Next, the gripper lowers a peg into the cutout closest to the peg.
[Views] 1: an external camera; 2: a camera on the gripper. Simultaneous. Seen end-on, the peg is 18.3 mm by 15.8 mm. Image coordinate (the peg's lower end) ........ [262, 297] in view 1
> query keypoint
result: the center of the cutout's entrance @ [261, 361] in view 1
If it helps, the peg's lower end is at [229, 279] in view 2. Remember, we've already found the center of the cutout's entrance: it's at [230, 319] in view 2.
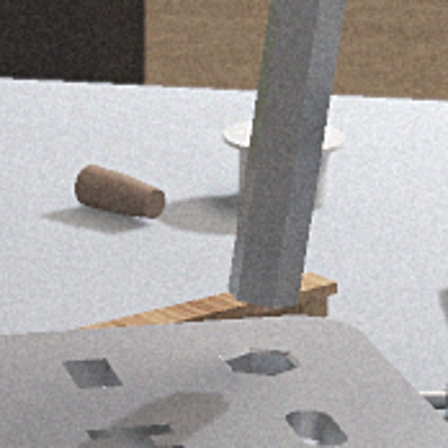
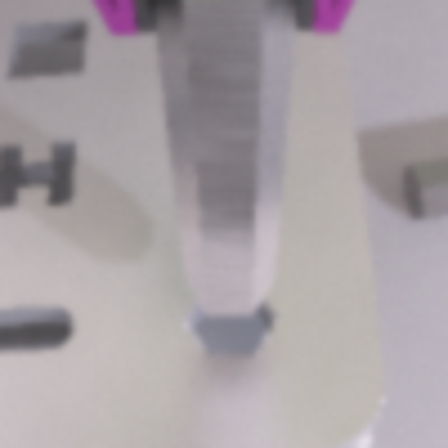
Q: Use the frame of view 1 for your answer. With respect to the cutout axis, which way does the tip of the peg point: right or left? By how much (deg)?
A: 7° left
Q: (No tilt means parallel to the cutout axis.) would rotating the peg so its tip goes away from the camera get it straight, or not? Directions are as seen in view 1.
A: yes
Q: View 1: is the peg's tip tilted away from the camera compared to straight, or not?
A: no
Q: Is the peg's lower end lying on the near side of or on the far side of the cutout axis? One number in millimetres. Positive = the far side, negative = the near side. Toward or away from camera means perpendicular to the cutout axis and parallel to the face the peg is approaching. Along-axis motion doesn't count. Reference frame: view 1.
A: 0
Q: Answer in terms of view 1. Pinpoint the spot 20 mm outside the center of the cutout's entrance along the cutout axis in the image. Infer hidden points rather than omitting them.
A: [263, 285]
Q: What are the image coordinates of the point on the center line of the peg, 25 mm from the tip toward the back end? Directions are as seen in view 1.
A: [277, 199]
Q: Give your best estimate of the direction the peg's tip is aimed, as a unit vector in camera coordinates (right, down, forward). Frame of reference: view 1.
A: [-0.17, 0.92, 0.34]
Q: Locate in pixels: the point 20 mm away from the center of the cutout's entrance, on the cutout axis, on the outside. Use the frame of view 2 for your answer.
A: [228, 271]
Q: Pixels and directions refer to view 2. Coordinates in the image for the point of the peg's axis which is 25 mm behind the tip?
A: [228, 223]
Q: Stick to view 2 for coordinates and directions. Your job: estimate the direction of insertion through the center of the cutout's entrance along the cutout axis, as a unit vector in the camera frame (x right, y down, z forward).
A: [-0.01, 0.37, 0.93]
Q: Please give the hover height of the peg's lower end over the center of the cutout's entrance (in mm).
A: 17
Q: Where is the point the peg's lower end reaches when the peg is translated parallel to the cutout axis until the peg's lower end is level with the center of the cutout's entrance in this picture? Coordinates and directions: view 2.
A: [231, 319]
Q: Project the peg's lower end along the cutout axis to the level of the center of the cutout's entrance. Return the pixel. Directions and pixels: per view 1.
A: [261, 361]
